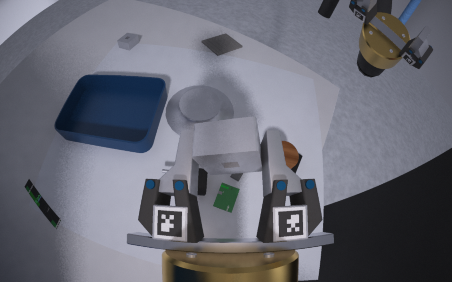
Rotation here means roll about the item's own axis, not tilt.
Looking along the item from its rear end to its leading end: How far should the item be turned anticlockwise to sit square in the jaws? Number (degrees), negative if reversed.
-12
